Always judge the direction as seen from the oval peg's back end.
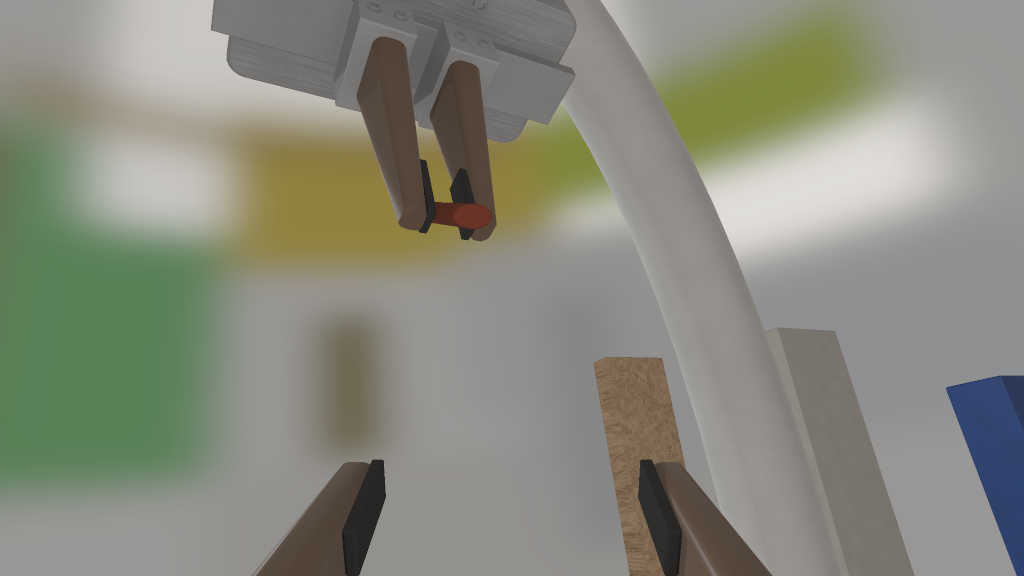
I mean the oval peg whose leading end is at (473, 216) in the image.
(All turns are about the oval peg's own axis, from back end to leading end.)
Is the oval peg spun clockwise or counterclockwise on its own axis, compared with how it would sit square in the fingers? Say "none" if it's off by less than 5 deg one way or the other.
clockwise
